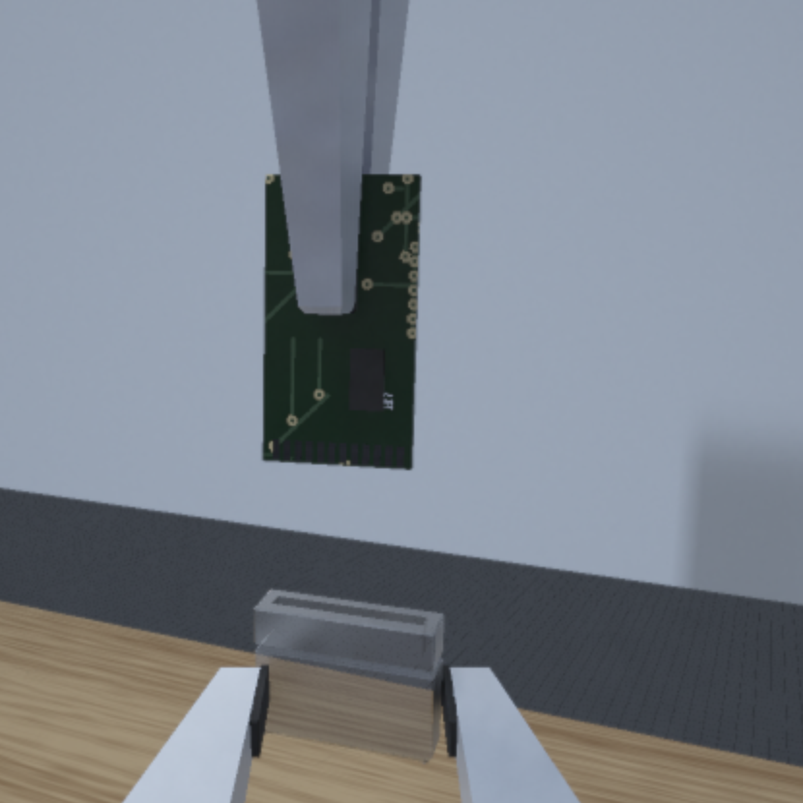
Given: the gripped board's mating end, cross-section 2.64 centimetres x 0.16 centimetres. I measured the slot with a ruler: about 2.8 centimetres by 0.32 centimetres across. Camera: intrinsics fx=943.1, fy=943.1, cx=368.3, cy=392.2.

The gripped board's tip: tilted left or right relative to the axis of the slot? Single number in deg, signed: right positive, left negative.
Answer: -1
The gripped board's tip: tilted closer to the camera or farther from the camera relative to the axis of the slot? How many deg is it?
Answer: 7° closer
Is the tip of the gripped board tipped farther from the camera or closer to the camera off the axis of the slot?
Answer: closer
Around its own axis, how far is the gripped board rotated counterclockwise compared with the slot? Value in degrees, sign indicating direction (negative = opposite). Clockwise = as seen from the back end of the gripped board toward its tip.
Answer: 5
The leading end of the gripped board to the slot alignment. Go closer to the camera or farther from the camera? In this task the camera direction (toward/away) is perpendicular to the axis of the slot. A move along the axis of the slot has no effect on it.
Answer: closer
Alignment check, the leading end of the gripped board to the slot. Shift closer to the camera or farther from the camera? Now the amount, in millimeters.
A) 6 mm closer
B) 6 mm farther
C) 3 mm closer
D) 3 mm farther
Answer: C
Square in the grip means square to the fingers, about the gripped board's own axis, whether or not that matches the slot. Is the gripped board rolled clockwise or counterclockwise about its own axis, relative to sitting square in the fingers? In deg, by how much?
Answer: 5° counterclockwise
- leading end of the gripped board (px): (336, 464)
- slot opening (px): (348, 610)
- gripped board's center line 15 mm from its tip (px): (338, 378)
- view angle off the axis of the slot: 63°
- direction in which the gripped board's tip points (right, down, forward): [-0.02, 0.99, 0.12]
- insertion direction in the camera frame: [-0.01, 0.97, 0.24]
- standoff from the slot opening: 26 mm
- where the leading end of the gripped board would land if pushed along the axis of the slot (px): (336, 603)
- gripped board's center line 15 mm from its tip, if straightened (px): (337, 380)
